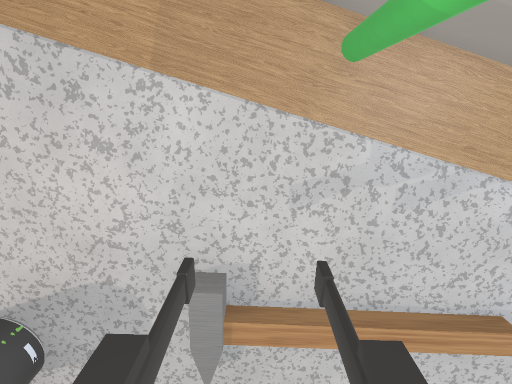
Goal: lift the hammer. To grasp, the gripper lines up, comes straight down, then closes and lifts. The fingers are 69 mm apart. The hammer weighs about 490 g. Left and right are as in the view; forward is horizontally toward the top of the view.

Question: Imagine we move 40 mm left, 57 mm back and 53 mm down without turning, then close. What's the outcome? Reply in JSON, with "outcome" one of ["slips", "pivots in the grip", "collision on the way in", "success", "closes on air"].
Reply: {"outcome": "success"}

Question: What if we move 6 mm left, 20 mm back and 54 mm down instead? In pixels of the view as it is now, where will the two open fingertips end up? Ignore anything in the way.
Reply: [204, 253] and [291, 255]

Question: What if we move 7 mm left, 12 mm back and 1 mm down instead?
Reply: [184, 287] and [301, 290]

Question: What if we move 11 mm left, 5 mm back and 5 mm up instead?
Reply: [174, 285] and [297, 288]

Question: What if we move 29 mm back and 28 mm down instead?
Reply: [207, 284] and [304, 286]

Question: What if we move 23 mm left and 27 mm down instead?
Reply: [170, 247] and [273, 250]

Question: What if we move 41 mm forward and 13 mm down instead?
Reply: [195, 196] and [315, 199]

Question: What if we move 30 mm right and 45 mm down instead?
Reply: [249, 236] and [343, 238]
